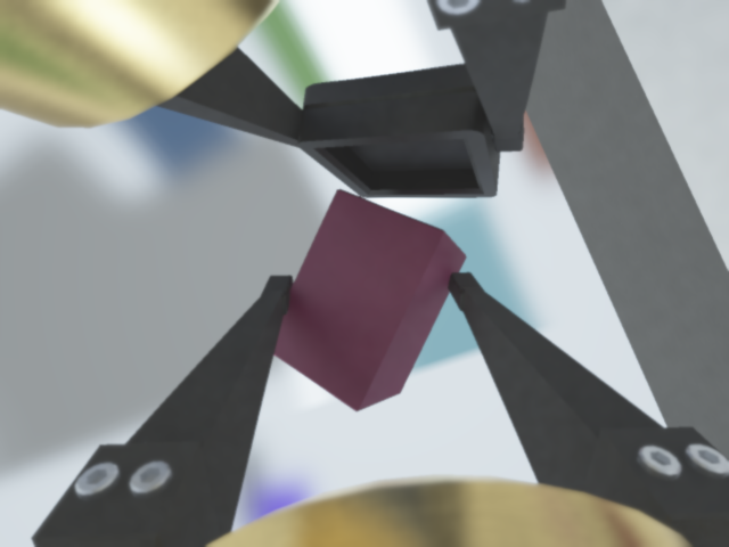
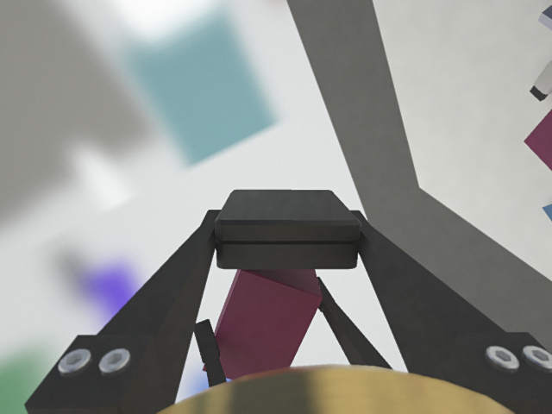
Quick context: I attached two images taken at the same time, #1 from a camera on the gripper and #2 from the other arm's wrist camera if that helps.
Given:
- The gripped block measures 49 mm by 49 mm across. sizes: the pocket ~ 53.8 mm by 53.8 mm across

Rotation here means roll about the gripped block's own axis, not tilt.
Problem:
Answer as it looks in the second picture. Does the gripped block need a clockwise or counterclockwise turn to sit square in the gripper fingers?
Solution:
counterclockwise

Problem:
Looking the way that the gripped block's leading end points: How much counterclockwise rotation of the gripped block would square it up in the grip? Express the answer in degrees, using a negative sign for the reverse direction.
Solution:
-29

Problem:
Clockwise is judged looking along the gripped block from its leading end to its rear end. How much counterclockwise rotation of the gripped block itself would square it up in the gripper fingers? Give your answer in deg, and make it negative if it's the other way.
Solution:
29

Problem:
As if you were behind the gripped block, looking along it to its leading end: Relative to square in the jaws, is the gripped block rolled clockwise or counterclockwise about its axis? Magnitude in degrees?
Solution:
29° counterclockwise
